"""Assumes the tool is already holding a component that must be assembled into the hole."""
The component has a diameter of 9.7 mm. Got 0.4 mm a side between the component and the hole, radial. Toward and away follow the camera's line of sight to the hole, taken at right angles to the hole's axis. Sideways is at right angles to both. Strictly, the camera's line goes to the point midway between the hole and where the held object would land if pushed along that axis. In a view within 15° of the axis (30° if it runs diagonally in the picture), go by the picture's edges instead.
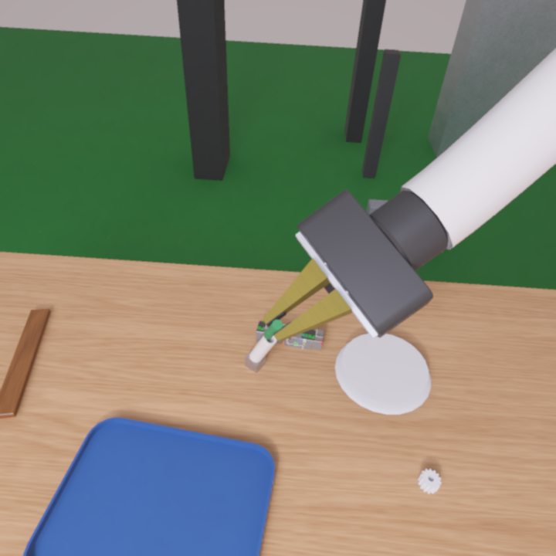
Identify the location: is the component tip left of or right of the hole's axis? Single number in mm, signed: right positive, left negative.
-4.0
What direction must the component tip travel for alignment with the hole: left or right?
right
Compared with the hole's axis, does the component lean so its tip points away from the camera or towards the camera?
away
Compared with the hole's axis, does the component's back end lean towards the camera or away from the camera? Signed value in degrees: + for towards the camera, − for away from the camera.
19
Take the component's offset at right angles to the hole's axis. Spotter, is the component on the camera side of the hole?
Yes
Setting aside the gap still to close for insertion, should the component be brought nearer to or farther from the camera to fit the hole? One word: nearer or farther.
farther
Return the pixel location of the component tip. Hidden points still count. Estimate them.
[268, 335]
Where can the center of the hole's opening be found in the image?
[270, 338]
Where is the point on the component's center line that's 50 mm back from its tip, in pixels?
[276, 325]
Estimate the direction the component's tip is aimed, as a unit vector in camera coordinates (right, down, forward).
[-0.18, 0.29, 0.94]
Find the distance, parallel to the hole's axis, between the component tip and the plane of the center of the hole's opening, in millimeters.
19.6 mm
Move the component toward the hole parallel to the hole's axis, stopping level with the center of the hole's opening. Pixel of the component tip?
[262, 342]
